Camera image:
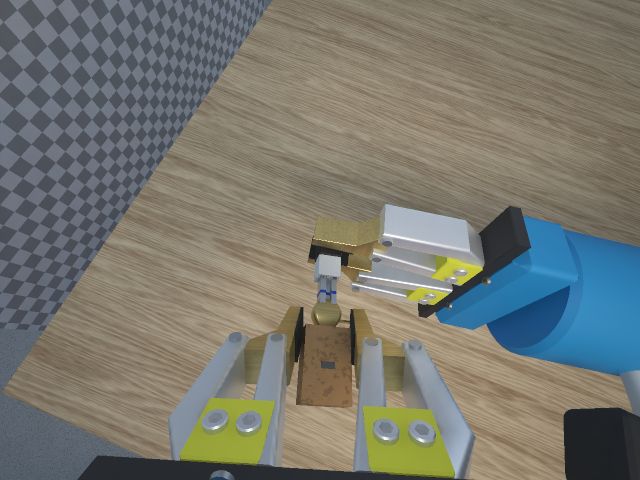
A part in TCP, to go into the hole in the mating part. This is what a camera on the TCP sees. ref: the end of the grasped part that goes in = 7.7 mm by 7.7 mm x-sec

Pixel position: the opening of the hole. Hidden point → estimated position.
(327, 279)

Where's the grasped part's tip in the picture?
(327, 281)

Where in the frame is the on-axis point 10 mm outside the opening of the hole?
(326, 299)

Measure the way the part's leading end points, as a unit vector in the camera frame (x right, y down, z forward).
[0.04, -0.85, 0.53]

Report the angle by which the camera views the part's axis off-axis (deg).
66

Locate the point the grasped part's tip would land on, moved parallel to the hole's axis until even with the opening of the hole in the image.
(327, 279)
